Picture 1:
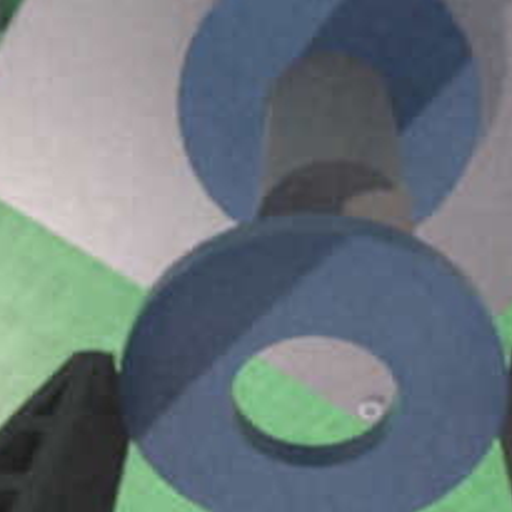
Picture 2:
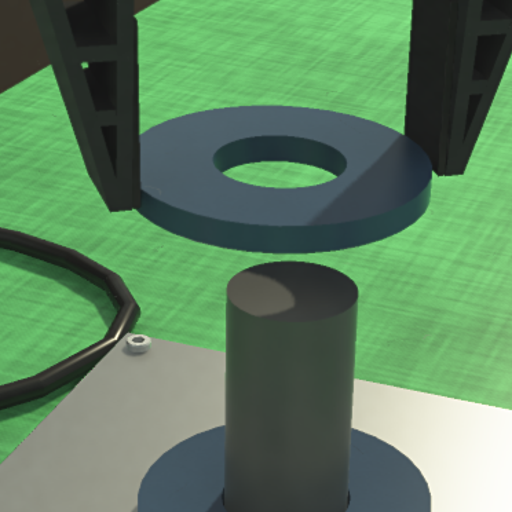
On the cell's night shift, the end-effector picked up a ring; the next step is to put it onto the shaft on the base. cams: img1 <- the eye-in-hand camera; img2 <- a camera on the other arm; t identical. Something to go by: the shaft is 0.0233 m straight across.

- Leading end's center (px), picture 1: [314, 383]
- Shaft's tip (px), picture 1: [334, 237]
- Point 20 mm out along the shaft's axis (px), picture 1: [337, 313]
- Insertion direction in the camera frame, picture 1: [-0.02, -0.66, 0.75]
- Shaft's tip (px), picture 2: [292, 290]
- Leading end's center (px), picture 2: [279, 187]
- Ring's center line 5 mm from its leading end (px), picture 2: [280, 162]
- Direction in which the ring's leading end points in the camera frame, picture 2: [-0.08, 0.88, 0.46]
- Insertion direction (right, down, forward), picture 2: [-0.08, 0.88, 0.46]
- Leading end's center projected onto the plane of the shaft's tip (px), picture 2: [278, 245]
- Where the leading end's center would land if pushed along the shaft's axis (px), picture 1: [314, 337]
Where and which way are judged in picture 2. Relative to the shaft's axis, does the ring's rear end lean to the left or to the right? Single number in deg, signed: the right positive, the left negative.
0.0
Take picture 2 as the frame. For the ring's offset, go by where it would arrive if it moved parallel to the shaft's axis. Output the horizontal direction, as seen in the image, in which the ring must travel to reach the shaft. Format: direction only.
right
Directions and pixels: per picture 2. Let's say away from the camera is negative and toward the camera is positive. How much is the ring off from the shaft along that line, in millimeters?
-17.7 mm
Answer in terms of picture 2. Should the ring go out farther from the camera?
No
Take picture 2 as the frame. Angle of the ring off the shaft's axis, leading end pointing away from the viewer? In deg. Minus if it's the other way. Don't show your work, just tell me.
0.0
